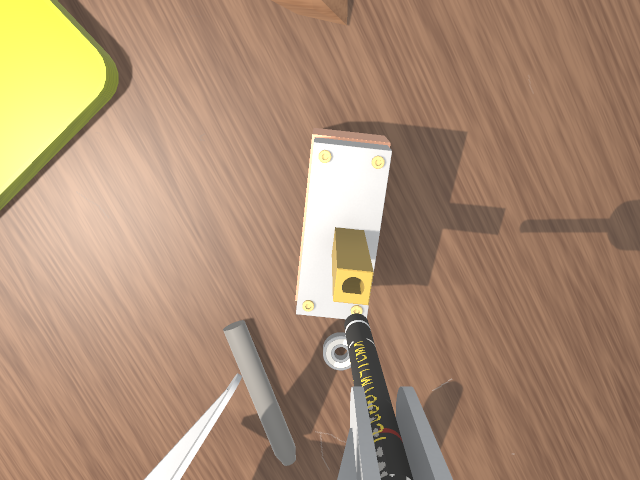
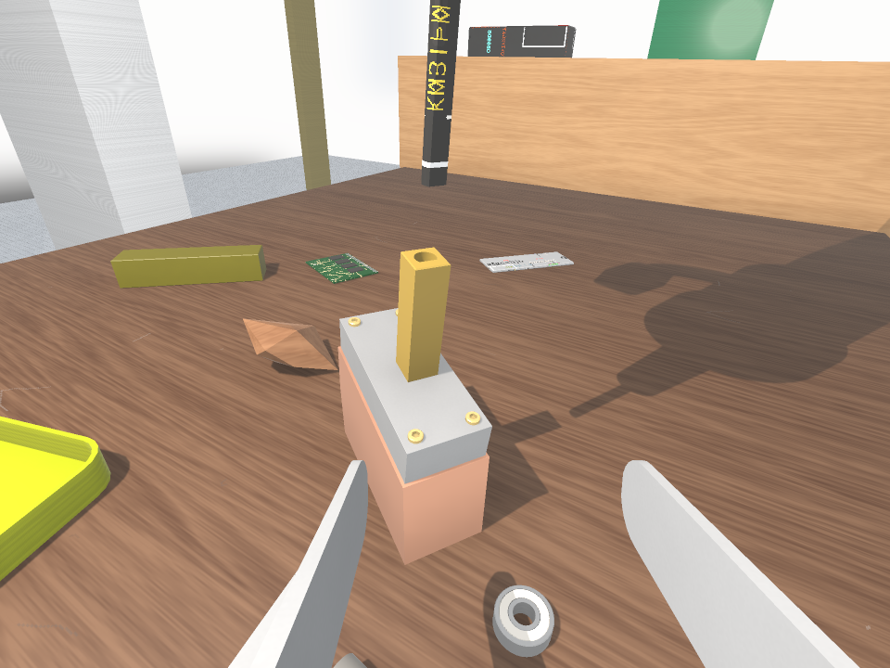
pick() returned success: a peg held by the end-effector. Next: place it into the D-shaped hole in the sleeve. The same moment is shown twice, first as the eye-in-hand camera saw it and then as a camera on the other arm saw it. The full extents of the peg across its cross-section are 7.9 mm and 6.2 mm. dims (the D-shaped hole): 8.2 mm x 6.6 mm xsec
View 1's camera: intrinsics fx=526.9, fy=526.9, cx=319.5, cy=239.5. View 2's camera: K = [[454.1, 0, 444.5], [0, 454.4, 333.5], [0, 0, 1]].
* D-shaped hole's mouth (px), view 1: (353, 287)
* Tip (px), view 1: (356, 324)
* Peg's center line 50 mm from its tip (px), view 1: (375, 409)
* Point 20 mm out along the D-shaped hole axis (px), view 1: (356, 311)
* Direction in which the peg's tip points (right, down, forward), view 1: [-0.02, -0.23, 0.97]
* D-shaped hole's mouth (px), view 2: (425, 257)
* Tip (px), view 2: (433, 184)
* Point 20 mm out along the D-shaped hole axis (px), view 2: (430, 202)
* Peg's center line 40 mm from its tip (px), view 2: (443, 30)
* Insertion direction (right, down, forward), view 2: [-0.10, 0.79, 0.61]
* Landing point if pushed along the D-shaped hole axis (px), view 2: (427, 259)
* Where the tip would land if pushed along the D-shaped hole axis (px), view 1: (352, 291)
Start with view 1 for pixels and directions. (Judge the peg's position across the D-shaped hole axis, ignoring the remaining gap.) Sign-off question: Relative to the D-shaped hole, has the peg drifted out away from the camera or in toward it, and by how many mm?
Out away from the camera, 2 mm
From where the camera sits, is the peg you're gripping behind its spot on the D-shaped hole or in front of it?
Behind
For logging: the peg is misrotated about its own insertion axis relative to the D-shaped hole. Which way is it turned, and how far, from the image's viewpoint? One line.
counterclockwise 8 degrees
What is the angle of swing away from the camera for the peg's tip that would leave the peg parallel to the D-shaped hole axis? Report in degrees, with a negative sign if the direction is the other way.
-5
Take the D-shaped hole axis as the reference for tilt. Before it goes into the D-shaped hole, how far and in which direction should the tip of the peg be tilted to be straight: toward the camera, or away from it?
5° toward the camera
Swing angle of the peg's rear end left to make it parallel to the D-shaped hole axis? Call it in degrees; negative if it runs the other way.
2
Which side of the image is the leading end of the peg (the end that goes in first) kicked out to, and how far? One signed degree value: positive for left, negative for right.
2°
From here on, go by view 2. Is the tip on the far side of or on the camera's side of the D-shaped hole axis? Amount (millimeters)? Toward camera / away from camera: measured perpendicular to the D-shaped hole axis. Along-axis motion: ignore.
Camera's side, 1 mm
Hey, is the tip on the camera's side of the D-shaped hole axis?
Yes
